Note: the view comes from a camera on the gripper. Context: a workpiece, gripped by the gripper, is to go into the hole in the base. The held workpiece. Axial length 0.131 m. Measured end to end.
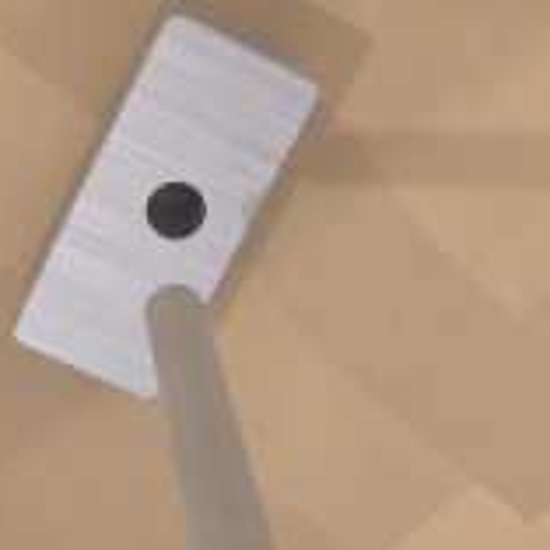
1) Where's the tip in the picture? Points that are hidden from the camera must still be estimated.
(174, 311)
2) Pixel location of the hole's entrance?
(176, 210)
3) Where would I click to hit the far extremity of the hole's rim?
(177, 239)
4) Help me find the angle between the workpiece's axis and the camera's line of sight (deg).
25 degrees
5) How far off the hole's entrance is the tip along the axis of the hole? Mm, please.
Hard to tell when looking along the axis: probably 27 to 57 mm. A side view would help.
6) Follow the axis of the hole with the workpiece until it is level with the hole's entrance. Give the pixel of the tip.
(171, 237)
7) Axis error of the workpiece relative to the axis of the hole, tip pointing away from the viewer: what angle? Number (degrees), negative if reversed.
-6
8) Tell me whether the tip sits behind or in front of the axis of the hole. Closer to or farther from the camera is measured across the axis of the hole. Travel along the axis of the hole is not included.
Behind
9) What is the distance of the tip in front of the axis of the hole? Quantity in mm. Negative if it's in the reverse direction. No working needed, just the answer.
-5.2
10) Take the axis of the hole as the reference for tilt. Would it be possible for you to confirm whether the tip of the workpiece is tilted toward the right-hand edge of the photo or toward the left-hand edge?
It is tilted toward the left-hand edge.
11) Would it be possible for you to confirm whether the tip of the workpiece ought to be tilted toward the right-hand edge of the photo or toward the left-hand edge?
It ought to be tilted toward the right-hand edge.
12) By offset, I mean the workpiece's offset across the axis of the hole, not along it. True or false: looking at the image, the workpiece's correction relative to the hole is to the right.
True
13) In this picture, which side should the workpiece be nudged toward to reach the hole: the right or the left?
It should be nudged toward the right.
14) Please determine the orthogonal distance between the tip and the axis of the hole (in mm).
5.4 mm
